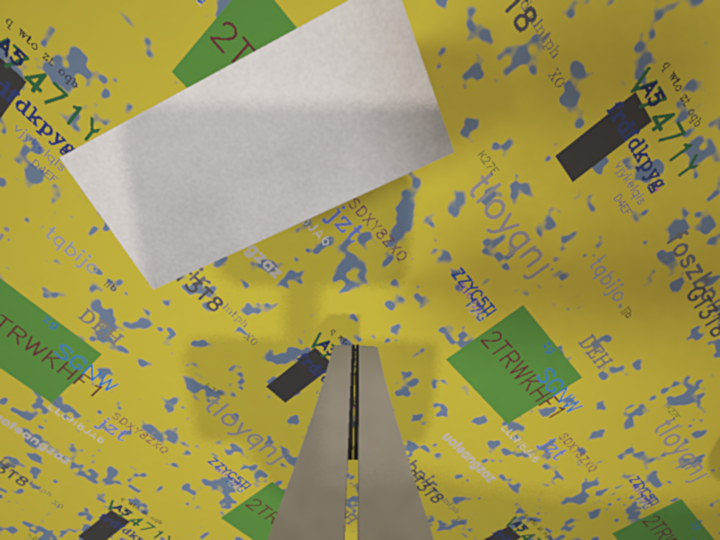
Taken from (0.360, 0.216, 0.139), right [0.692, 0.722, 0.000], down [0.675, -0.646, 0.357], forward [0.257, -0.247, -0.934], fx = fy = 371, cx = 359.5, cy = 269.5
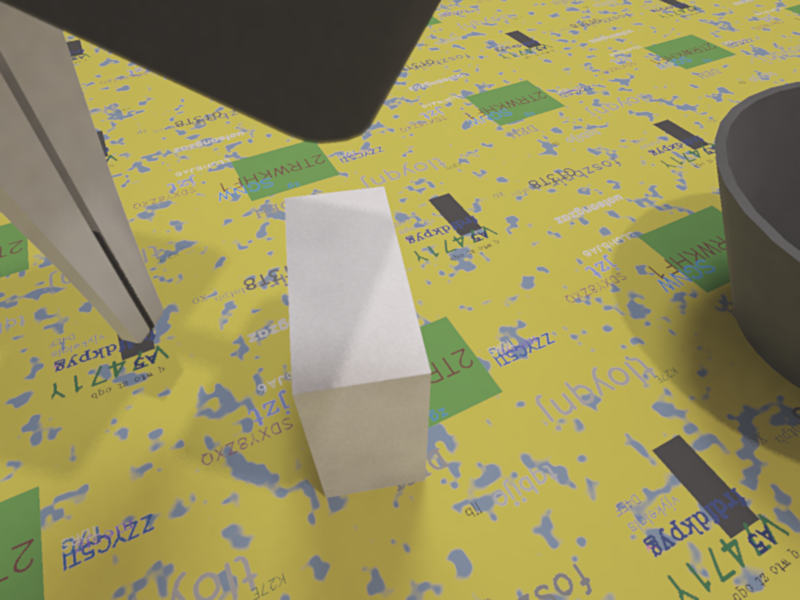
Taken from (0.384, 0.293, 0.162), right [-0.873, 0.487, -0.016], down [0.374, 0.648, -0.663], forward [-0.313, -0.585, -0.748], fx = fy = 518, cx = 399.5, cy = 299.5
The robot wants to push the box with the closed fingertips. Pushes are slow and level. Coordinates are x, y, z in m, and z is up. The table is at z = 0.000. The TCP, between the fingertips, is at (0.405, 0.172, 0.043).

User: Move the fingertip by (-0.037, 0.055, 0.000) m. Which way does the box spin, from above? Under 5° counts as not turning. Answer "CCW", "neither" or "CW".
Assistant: CCW

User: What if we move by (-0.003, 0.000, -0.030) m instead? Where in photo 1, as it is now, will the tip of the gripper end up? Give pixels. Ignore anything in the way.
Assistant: (349, 301)

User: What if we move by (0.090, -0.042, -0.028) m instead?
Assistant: (425, 490)

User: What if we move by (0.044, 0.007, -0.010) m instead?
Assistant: (456, 400)
